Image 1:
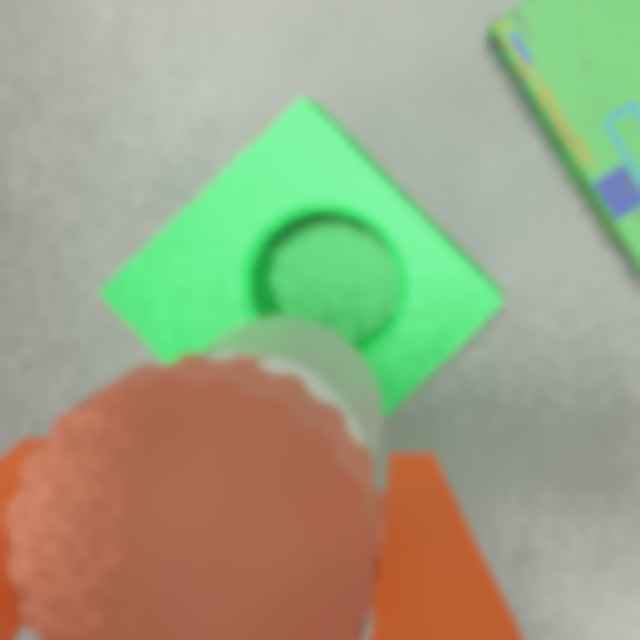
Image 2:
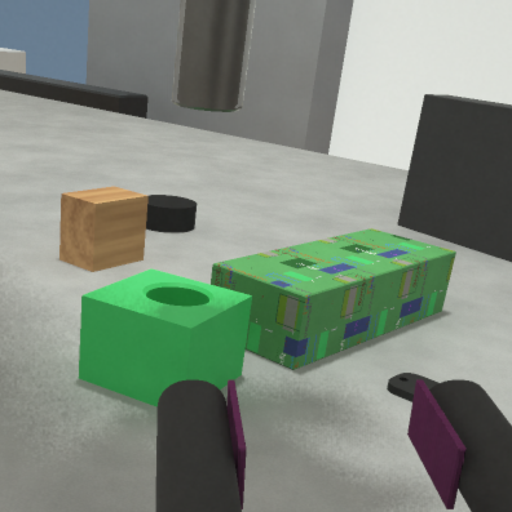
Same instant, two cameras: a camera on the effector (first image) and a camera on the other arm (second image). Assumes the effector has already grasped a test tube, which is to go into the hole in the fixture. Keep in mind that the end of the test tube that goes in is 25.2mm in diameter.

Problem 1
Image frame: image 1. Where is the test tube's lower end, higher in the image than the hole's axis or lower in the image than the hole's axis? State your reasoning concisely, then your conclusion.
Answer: Tip at (283, 411), hole at (323, 286)
Gap along the axis ≈ 73.8 mm
Pushed straight in, it lands at (329, 348)
Its miss has a component of 61.8 px toward the bottom of the picture
Scale that way ≈ 5.73 px/mm
Offset = 61.8 / 5.73 = 10.8 mm
Answer: lower

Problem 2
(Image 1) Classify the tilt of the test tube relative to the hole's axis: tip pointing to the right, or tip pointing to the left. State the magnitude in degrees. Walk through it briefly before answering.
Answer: Tip at (283, 411)
50 mm back along its center line: (229, 495)
If it were straight, that would be at (228, 486)
The difference has a component of 1.1 px to the right
At about 10.28 px/mm, that's 1.1 / 10.28 = 0.1 mm
Its tail end leans asin(0.1 / 50) = 0° that way
Answer: 0°
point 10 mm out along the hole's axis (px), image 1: (318, 290)
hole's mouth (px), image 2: (178, 293)
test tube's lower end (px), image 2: (206, 106)
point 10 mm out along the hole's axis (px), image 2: (180, 270)
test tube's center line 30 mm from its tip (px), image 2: (216, 14)
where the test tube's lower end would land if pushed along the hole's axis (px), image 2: (187, 302)

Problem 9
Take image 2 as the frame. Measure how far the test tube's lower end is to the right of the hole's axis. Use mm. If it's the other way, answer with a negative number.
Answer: +3.9
